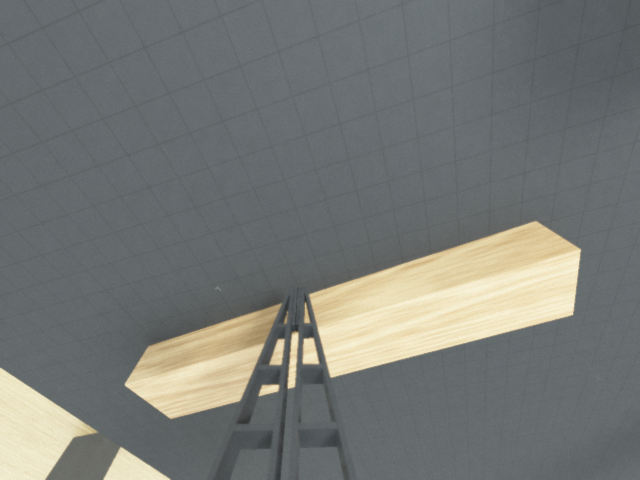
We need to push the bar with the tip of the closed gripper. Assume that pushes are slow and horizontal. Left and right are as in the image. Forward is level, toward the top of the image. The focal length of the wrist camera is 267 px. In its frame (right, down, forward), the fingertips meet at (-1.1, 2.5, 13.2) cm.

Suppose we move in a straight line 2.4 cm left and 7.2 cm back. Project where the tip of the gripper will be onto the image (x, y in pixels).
(264, 378)

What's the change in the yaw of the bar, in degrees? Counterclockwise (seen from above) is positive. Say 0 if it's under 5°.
16
